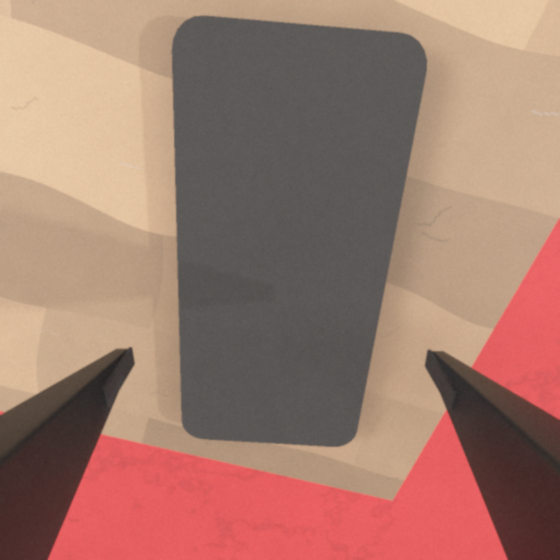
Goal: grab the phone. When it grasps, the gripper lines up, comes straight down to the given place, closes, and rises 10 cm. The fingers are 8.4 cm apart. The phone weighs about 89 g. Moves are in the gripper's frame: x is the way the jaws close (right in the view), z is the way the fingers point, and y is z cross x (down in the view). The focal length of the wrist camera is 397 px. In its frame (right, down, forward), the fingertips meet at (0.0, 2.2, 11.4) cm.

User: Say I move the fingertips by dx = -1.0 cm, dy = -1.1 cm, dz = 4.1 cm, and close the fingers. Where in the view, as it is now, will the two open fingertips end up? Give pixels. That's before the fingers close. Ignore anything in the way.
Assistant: (140, 267) and (366, 269)

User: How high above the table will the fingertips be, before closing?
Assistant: 0.5 cm

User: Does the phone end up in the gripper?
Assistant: No
